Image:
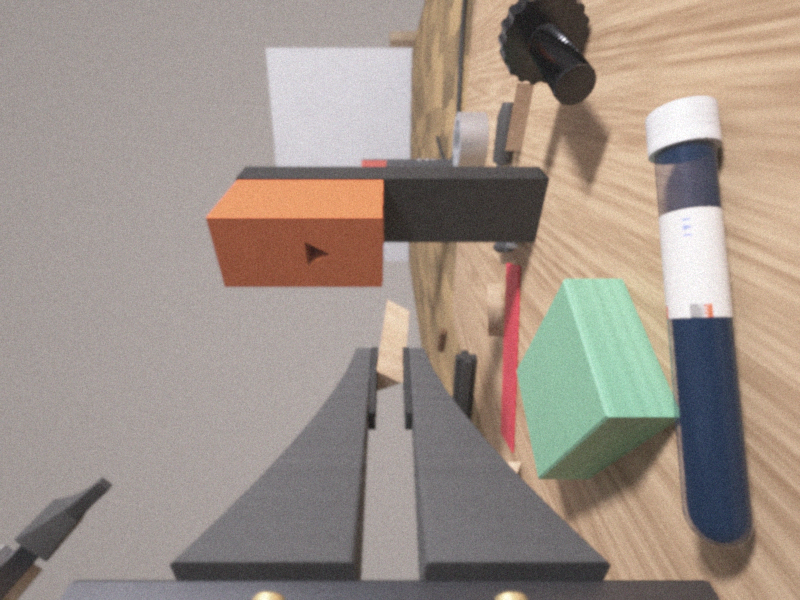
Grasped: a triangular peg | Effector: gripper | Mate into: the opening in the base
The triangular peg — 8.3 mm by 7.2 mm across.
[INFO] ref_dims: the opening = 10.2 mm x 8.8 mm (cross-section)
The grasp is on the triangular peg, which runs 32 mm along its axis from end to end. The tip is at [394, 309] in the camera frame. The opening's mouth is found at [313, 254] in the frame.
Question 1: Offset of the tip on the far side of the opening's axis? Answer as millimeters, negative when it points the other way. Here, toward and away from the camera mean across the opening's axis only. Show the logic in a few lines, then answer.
Tip at [394, 309], opening at [313, 254]
Gap along the axis ≈ 24.7 mm
Pushed straight in, it lands at [394, 270]
Its miss has a component of 4.9 px further from the camera
Scale that way ≈ 2.27 px/mm
Offset = 4.9 / 2.27 = 2.2 mm
So: 2.2
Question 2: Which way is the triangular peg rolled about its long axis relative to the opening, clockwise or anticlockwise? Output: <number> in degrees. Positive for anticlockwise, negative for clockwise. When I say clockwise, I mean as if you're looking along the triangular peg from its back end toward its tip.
0
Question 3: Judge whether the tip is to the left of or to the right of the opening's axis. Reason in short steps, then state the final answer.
Tip at [394, 309], opening at [313, 254]
Gap along the axis ≈ 24.7 mm
Pushed straight in, it lands at [394, 270]
Its miss has a component of 81.6 px to the right
Scale that way ≈ 2.67 px/mm
Offset = 81.6 / 2.67 = 30.6 mm
So: Right
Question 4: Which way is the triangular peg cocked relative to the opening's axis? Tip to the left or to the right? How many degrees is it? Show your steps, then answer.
Tip at [394, 309]
30 mm back along its center line: [386, 376]
If it were straight, that would be at [395, 376]
The difference has a component of 9.1 px to the left
At about 3.62 px/mm, that's 9.1 / 3.62 = 2.5 mm
Its back end leans asin(2.5 / 30) = 5° that way, so its tip points to the right
So: Right, 5 deg
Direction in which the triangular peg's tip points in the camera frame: [0.09, -0.58, 0.81]
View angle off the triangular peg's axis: 38 deg
